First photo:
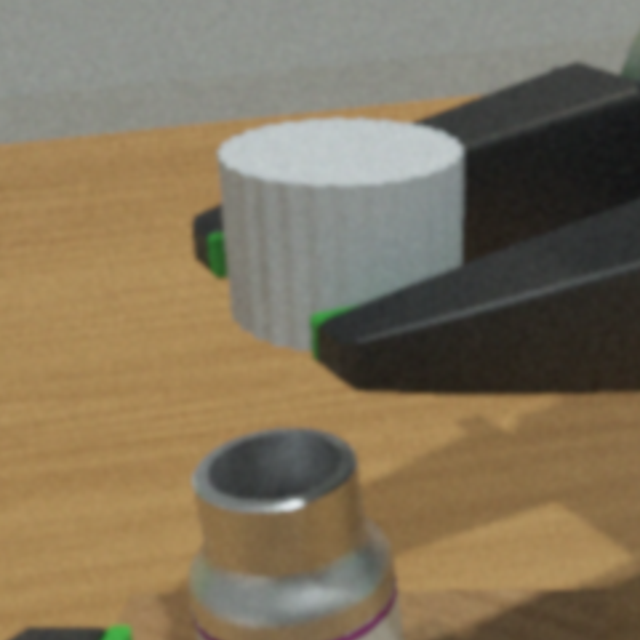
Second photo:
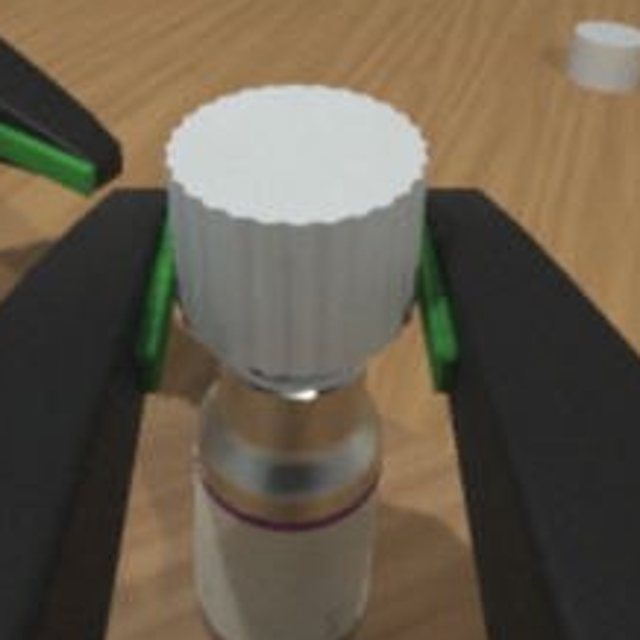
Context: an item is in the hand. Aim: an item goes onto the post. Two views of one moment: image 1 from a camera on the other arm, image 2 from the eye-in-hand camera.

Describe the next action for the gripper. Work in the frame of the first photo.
Swing the item's top 4° to the left, pivoting on its lower end. Shift the item 11.5 mm to the left and 4.2 mm toward the viewer. Then push it straight on.
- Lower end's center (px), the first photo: [347, 305]
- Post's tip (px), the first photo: [274, 465]
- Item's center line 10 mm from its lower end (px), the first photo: [344, 227]
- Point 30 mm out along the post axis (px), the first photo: [237, 235]
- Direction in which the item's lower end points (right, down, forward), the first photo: [-0.01, 0.87, 0.49]
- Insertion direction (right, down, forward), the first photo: [0.06, 0.87, 0.49]
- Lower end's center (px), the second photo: [296, 286]
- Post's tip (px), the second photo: [294, 339]
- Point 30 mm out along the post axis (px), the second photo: [303, 147]
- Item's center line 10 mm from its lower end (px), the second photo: [296, 216]
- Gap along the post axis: 18.3 mm
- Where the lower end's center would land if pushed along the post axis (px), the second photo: [290, 406]
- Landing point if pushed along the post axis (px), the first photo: [362, 437]
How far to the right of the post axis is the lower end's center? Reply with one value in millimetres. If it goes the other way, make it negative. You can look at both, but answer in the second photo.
0.0
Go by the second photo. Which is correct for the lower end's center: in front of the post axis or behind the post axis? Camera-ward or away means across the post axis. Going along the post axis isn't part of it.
In front
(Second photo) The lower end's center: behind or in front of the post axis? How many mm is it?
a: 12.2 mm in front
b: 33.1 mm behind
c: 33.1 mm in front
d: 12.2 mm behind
a
